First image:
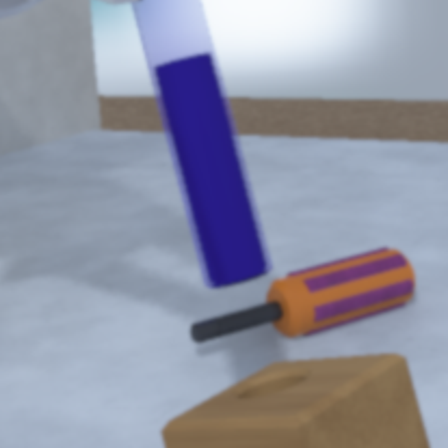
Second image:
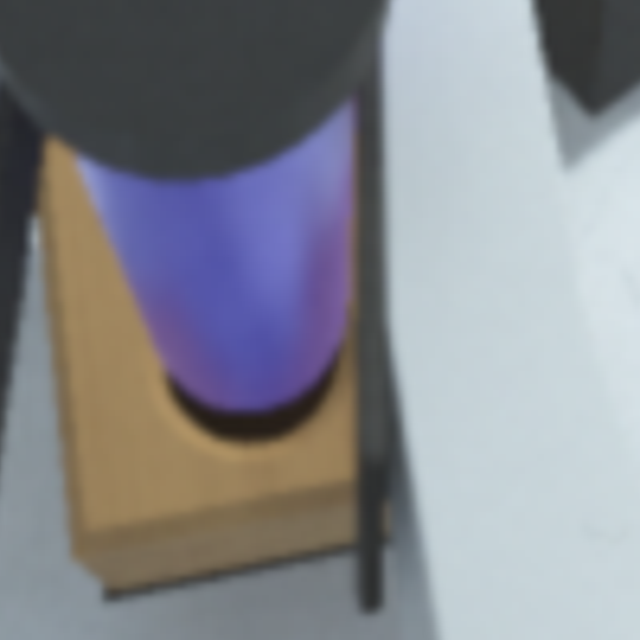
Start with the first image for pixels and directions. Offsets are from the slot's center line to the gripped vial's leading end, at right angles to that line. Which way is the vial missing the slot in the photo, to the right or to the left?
It's missing it to the left.

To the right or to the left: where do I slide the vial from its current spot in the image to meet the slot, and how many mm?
To the right, 1 mm

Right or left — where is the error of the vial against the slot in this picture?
Left
